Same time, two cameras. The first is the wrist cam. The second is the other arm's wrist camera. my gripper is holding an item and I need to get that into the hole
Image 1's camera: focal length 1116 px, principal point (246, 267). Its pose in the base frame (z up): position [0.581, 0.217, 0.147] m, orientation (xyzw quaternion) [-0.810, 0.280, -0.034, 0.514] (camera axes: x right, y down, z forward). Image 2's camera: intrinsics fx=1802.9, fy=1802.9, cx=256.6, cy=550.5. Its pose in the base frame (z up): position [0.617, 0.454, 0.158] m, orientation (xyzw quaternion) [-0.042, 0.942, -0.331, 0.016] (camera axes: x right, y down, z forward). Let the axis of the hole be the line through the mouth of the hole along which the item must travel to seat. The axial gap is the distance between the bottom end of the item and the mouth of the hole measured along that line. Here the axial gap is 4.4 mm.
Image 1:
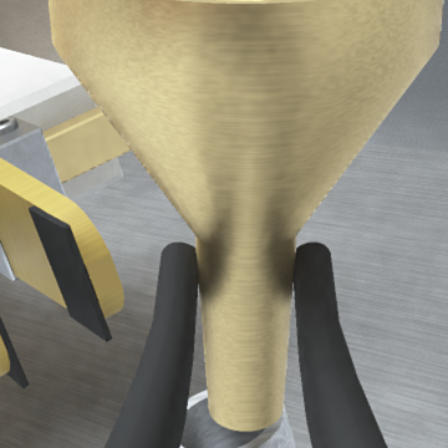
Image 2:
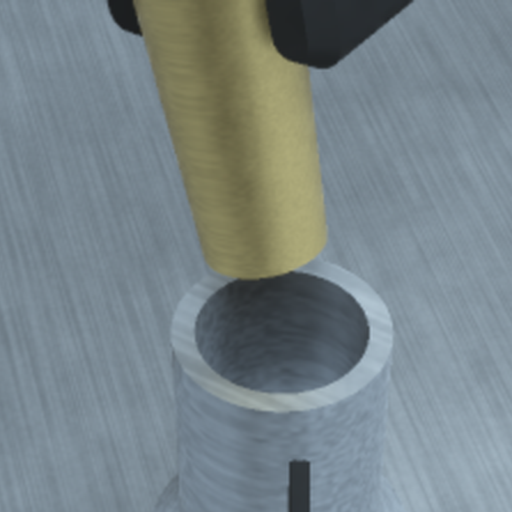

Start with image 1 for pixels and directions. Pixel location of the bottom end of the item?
(246, 407)

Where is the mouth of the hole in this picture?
(223, 421)

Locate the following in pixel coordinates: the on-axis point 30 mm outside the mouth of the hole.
(169, 245)

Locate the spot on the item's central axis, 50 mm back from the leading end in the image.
(246, 73)

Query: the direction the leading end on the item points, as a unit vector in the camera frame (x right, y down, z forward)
[0.00, 0.85, 0.52]

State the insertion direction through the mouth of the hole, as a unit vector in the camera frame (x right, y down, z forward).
[0.23, 0.85, 0.47]

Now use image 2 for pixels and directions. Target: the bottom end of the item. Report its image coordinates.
(265, 243)

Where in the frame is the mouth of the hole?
(282, 330)

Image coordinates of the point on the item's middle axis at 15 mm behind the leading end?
(233, 80)

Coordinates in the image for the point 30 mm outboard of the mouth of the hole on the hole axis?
(285, 24)

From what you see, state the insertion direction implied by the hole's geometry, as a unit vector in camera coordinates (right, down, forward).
[0.00, 0.63, 0.78]

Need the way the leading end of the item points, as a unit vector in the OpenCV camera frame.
[0.17, 0.74, 0.65]

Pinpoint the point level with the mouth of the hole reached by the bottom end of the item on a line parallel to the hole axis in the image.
(265, 282)

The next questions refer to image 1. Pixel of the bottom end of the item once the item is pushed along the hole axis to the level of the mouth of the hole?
(253, 431)

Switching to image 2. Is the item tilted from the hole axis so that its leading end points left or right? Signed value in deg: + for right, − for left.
10

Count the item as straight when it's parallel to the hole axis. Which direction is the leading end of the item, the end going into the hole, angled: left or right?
right

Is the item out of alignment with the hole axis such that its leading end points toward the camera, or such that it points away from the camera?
toward

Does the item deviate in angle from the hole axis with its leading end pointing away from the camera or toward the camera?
toward

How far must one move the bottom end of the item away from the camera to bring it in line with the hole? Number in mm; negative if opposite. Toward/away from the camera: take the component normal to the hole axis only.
-5.8

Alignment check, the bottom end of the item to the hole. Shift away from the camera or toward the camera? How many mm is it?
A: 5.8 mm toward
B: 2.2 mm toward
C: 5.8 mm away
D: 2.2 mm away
A

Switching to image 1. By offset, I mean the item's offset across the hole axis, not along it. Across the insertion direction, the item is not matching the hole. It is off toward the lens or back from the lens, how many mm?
Toward the lens, 4.7 mm.
